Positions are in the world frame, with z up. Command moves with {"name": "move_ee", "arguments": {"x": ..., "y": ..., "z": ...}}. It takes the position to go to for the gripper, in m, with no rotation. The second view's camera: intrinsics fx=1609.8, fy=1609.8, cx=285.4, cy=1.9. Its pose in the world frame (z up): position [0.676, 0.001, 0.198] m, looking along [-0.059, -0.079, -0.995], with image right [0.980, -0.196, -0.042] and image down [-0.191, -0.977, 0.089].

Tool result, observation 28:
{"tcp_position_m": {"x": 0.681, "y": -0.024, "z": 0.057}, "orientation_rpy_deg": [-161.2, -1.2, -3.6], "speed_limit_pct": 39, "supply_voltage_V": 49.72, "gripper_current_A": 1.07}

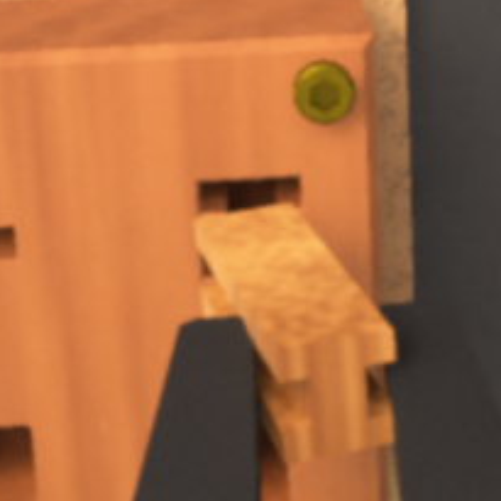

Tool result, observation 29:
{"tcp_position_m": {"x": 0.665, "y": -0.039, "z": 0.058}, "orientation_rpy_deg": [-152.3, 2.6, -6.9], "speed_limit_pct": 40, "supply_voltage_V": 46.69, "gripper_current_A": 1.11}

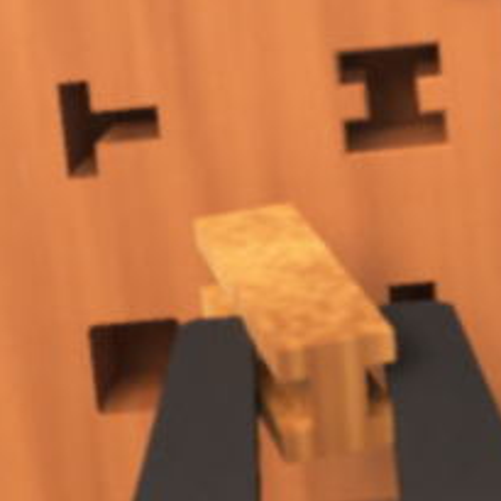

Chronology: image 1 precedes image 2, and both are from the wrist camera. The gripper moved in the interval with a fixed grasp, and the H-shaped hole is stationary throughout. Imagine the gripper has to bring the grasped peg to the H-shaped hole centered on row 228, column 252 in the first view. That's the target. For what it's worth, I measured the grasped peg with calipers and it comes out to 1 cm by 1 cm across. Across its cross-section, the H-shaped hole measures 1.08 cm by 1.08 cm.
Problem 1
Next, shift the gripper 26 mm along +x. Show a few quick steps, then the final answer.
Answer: Now at {"x": 0.665, "y": -0.039, "z": 0.058}
Move by {"x": 0.026, "y": 0.000, "z": 0.000}
x: 0.665 + 0.026 = 0.691
y: -0.039 + 0.000 = -0.039
z: 0.058 + 0.000 = 0.058
Final answer: {"name": "move_ee", "arguments": {"x": 0.691, "y": -0.039, "z": 0.058}}

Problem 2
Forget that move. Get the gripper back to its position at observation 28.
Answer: {"name": "move_ee", "arguments": {"x": 0.681, "y": -0.024, "z": 0.057}}
